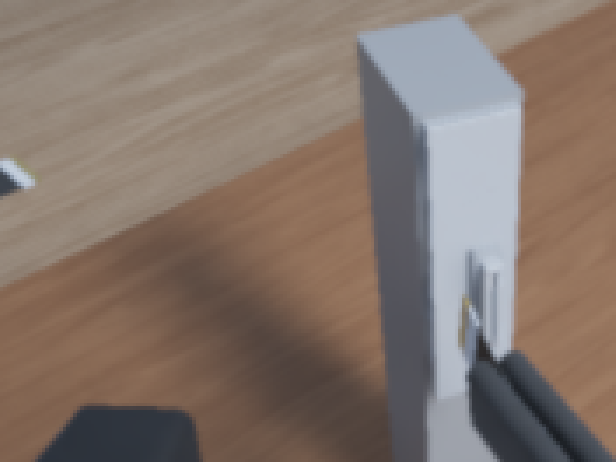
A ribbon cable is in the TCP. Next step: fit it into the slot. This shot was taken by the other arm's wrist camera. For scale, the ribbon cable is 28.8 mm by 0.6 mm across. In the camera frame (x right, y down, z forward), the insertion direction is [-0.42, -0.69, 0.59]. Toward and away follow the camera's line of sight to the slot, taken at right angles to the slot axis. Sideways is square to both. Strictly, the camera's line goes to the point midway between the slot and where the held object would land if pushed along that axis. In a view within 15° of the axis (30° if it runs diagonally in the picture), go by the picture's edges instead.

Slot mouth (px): [494, 313]
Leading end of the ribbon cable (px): [461, 319]
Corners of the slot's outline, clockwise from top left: [493, 274], [496, 273], [494, 348], [491, 349]
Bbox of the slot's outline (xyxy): [491, 273, 496, 349]
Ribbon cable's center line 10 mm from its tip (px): [476, 350]
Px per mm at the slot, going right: 3.5
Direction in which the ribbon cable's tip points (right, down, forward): [-0.42, -0.85, 0.31]
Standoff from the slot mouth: 5 mm
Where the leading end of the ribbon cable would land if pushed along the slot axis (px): [454, 309]

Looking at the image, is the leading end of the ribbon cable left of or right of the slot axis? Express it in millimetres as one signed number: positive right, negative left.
-9

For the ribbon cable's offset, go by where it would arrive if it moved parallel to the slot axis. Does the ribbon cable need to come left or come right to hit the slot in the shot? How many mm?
Right, 9 mm

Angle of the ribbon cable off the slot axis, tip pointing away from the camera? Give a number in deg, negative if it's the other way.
-17.5

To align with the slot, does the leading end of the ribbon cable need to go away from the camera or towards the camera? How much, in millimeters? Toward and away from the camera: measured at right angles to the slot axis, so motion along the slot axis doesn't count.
10 mm away

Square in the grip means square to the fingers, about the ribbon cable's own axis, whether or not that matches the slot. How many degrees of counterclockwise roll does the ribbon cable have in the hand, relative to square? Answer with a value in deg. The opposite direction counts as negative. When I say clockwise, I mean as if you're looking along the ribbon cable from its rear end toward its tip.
4.2

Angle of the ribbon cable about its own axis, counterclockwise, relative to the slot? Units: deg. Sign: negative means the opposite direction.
4.8

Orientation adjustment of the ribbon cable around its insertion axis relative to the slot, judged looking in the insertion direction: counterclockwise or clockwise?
clockwise
